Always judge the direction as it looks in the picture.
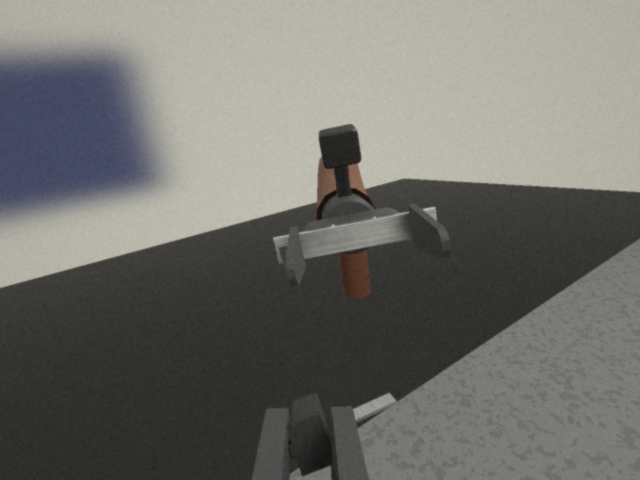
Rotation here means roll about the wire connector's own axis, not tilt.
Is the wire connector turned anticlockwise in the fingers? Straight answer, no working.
Yes
